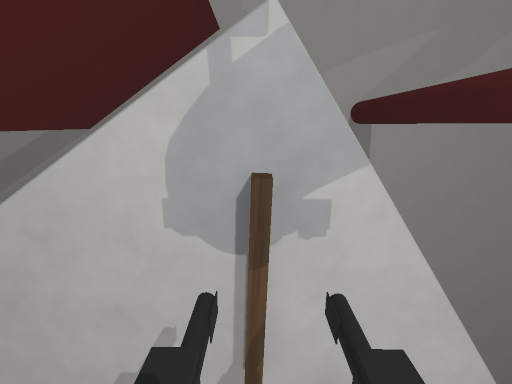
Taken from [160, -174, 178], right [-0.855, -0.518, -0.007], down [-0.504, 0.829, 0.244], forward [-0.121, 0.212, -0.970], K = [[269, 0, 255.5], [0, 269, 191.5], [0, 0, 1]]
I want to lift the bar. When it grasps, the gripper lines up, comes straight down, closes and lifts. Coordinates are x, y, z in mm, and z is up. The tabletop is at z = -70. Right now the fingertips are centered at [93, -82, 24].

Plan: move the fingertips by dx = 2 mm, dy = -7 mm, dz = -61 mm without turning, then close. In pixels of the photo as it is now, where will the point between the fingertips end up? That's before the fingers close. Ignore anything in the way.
[270, 250]

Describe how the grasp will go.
The fingers miss it, and close on air.

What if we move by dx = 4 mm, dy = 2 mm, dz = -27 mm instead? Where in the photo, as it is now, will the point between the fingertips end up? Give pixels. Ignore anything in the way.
[263, 278]

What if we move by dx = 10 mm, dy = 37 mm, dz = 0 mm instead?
[230, 335]

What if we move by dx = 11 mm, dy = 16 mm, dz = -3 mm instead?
[244, 309]

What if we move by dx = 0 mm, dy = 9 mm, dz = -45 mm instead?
[263, 275]
